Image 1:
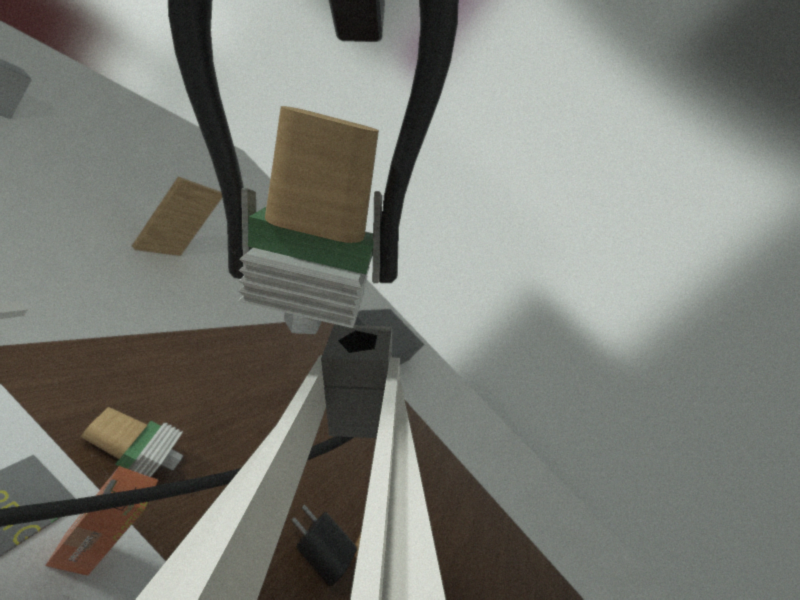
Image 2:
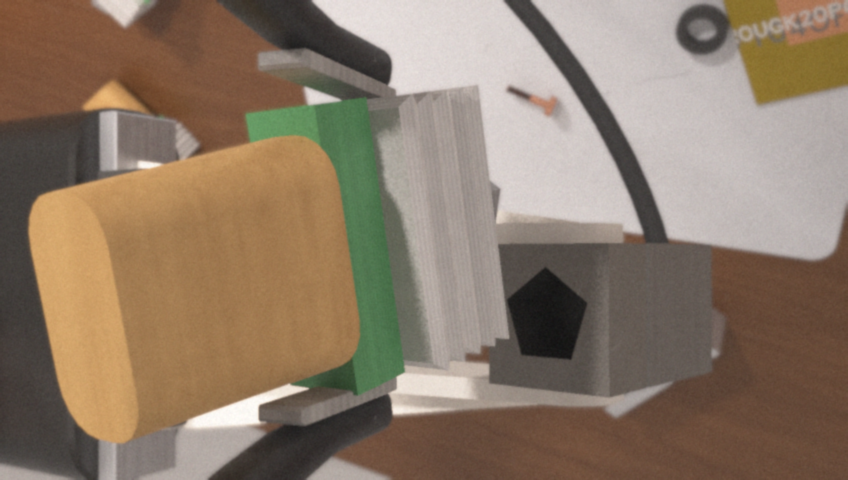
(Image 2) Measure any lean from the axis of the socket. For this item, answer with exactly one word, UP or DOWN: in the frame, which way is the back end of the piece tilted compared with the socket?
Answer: DOWN

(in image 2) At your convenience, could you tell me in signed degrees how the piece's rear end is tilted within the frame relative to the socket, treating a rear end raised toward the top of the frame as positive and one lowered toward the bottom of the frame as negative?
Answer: -12°

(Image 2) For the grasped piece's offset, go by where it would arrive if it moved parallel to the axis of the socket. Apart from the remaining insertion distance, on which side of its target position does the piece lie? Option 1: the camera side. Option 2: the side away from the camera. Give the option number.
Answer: 2

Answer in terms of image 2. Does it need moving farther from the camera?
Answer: No.

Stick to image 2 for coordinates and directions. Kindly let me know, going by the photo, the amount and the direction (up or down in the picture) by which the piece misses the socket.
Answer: Up, 19 mm

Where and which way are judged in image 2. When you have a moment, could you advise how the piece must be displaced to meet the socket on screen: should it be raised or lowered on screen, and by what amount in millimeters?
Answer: Lowered, 19 mm
